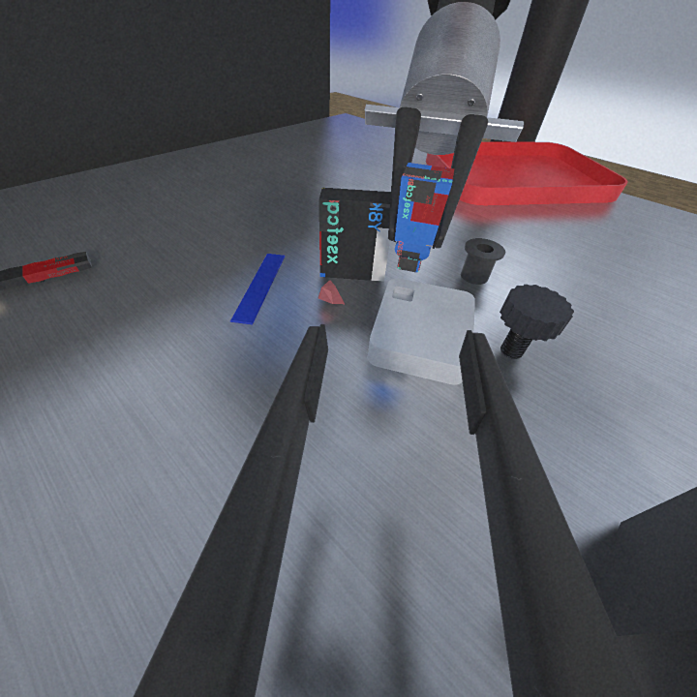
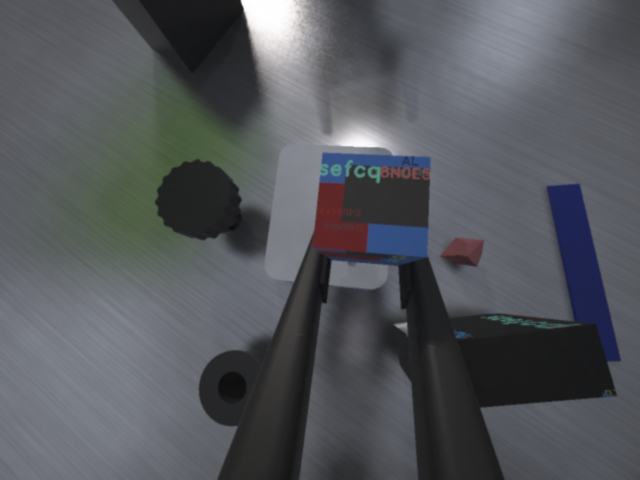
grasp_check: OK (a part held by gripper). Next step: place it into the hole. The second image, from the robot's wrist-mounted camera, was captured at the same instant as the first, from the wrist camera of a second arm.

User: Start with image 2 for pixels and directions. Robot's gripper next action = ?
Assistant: It's lined up and straight, so push it straight in.
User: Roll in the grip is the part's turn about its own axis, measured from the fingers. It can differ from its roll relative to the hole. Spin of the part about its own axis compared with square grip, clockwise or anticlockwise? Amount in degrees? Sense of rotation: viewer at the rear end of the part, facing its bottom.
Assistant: 2 degrees clockwise
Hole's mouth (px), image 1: (403, 293)
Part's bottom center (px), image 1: (409, 265)
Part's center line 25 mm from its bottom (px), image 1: (416, 231)
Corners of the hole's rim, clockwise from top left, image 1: (395, 285), (414, 289), (412, 301), (391, 297)
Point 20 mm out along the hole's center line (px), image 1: (408, 271)
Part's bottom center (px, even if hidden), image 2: (364, 244)
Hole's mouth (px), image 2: (362, 252)
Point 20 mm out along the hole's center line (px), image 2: (364, 246)
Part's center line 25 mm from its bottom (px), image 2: (366, 232)
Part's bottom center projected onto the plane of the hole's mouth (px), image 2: (362, 252)
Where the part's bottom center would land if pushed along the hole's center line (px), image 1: (403, 293)
